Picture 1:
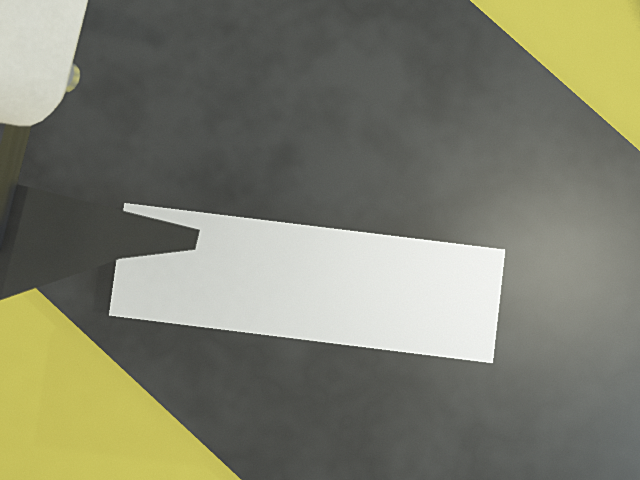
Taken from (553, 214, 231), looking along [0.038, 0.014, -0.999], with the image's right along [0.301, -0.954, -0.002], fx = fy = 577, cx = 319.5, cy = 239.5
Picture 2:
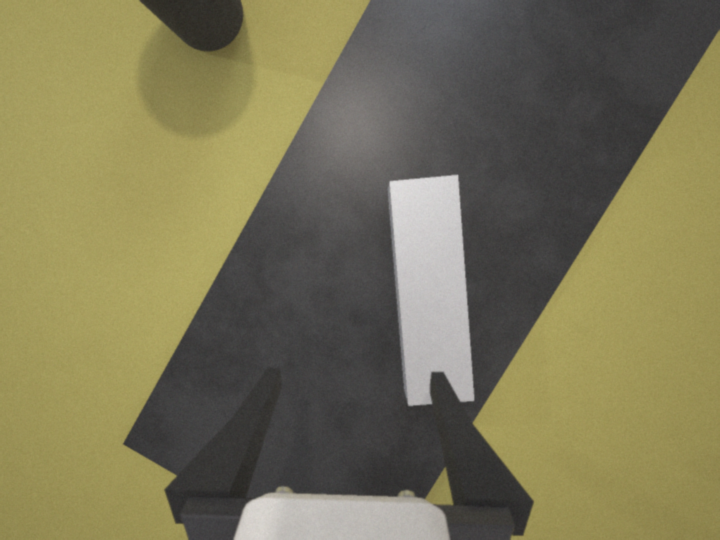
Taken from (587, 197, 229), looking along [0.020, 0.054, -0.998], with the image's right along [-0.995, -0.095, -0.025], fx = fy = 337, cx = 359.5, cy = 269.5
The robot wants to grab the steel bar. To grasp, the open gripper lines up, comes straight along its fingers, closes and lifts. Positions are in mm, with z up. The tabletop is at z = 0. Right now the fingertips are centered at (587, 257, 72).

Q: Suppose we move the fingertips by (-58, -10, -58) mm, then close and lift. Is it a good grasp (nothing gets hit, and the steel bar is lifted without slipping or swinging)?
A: No.

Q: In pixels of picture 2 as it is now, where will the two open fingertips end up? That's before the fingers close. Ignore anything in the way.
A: (393, 337) and (505, 339)

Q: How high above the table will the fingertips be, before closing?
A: 14 mm

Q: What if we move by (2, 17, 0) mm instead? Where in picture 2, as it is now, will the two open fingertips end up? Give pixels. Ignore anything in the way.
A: (274, 410) and (423, 414)

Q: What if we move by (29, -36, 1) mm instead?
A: (226, 296) and (377, 298)

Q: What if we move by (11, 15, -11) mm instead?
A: (262, 394) and (400, 398)
